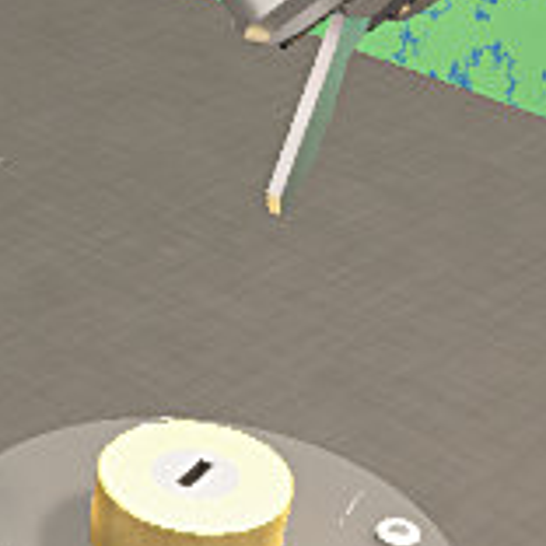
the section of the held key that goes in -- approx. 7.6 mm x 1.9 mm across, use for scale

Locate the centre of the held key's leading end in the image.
(278, 211)
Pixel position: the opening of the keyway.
(195, 473)
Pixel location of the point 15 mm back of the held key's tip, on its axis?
(318, 105)
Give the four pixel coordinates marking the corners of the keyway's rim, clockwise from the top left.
(173, 482), (200, 458), (216, 464), (189, 489)
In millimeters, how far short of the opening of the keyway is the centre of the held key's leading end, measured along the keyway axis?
45 mm
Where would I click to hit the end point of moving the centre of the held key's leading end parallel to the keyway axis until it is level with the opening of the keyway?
(225, 480)
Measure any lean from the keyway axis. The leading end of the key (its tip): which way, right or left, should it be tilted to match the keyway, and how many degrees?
Right, 9°
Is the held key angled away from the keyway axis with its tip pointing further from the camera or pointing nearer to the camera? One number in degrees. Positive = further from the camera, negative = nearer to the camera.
-10
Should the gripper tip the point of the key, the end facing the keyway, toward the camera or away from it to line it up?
Away from it
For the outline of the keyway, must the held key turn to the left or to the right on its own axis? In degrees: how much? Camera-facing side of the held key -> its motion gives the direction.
Unclear from this view: somewhere between 0° and 29° right. A closer look or another angle would help.
